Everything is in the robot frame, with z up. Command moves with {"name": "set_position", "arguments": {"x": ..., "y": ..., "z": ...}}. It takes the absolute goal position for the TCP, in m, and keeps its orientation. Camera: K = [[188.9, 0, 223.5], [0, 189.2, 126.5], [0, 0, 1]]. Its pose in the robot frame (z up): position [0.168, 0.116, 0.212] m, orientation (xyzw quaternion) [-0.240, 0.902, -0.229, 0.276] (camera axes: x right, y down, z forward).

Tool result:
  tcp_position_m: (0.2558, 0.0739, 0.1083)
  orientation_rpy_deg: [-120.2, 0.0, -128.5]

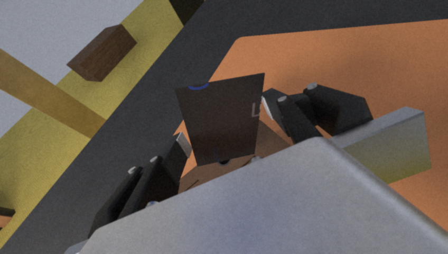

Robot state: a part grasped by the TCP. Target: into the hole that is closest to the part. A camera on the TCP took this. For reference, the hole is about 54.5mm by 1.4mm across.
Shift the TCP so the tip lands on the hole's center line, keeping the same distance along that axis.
{"name": "set_position", "arguments": {"x": 0.2555, "y": 0.0765, "z": 0.1083}}
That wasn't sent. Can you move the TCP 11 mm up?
{"name": "set_position", "arguments": {"x": 0.2558, "y": 0.0739, "z": 0.1193}}
